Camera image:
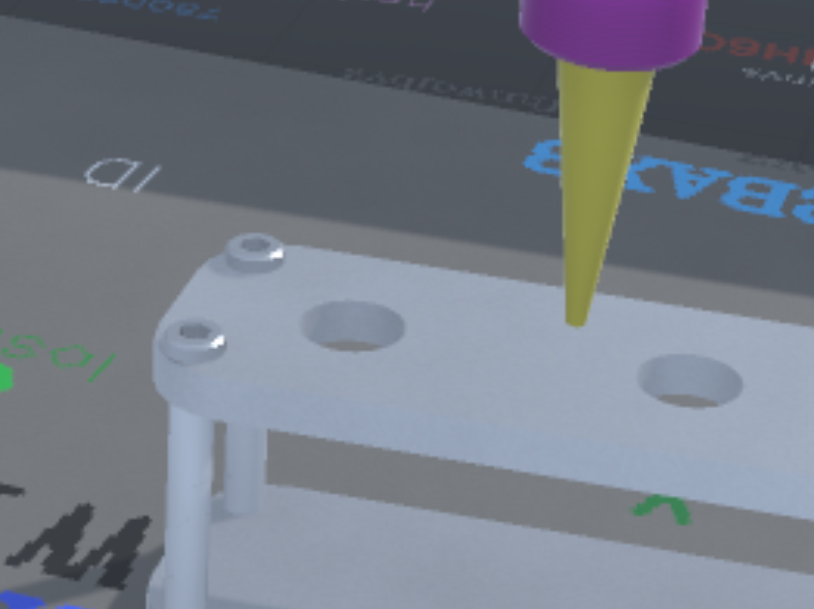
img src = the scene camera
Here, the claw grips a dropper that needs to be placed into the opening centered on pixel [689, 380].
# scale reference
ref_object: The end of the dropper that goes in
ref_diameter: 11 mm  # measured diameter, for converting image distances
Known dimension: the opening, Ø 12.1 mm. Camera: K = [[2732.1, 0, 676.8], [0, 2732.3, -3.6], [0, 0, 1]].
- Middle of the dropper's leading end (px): [575, 322]
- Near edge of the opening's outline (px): [688, 407]
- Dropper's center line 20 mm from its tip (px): [595, 154]
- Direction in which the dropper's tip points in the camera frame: [-0.12, 0.92, 0.36]
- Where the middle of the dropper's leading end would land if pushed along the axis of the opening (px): [568, 401]
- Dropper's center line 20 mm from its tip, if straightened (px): [591, 154]

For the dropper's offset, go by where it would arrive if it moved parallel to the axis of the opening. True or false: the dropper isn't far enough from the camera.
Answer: True

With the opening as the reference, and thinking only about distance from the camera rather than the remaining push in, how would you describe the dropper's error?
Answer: Closer to the camera than the target

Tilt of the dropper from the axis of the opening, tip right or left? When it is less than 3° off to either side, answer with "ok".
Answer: ok

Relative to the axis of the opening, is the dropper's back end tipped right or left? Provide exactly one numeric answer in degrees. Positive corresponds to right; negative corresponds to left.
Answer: +1

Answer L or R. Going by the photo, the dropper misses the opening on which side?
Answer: L
